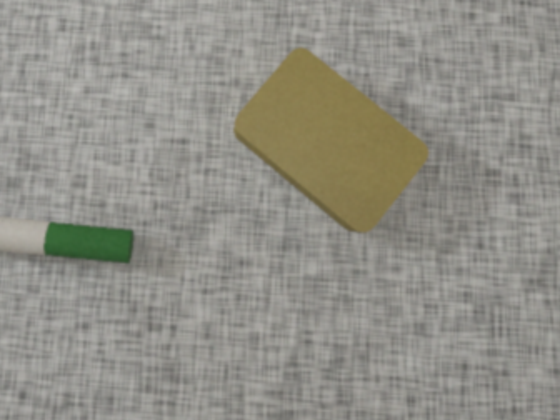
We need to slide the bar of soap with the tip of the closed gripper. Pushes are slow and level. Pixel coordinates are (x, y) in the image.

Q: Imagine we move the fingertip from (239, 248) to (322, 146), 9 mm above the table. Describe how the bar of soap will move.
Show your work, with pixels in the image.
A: In the image, it goes mostly up.
The center of mass is at (327, 140).
The push's line passes through the center of mass.
Pushing up, through the center of mass, slides it with almost no turn.
Answer: It slides along with almost no turn.
